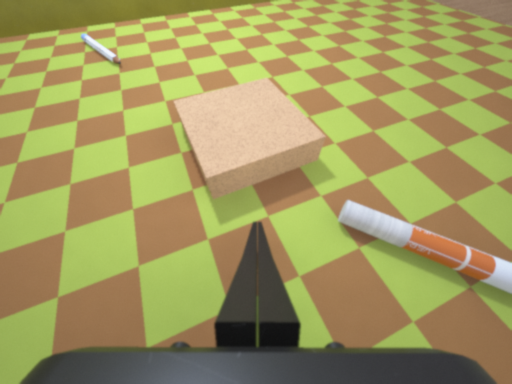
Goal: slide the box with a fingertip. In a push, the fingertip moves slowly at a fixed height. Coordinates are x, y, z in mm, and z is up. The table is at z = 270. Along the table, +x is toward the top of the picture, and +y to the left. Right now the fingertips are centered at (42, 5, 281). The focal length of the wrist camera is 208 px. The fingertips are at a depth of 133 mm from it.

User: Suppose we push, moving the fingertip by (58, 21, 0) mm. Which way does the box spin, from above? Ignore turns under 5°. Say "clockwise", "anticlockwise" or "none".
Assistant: clockwise

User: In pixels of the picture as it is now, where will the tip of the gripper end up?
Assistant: (230, 164)

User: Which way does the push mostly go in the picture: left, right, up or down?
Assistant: up

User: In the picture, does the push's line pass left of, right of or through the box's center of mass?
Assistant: Left of it
